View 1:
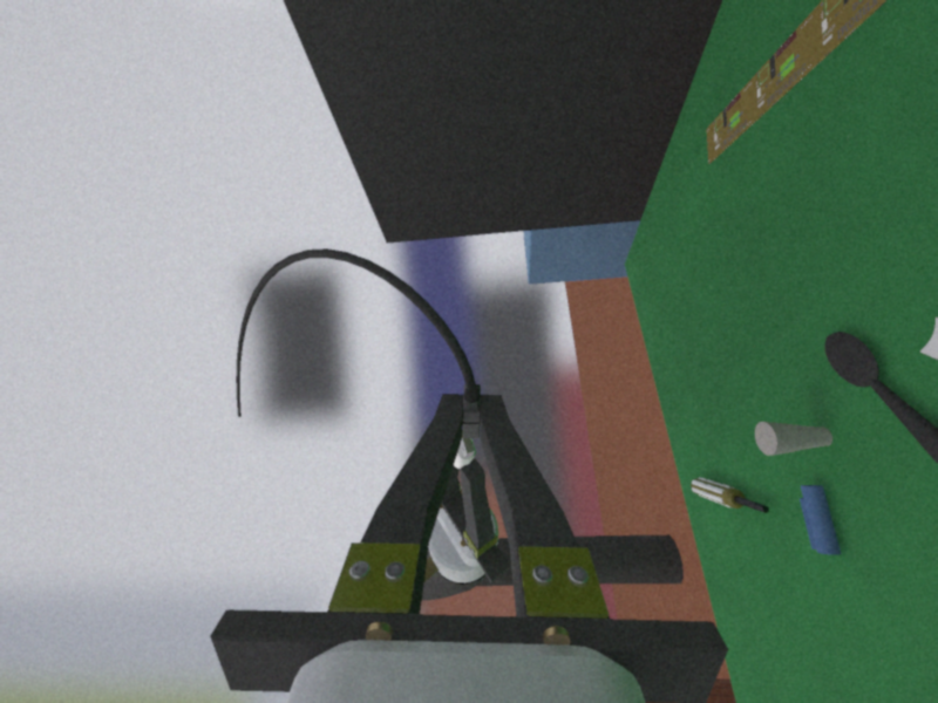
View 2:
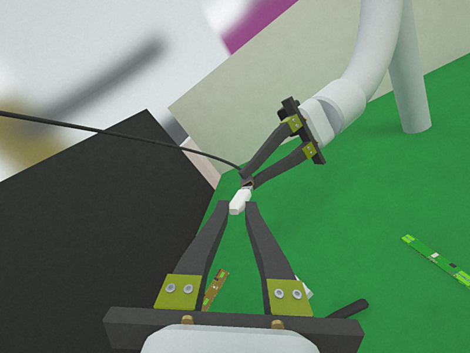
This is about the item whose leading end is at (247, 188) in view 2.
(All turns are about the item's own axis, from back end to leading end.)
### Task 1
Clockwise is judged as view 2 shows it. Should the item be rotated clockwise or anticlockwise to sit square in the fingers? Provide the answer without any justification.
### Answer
Clockwise
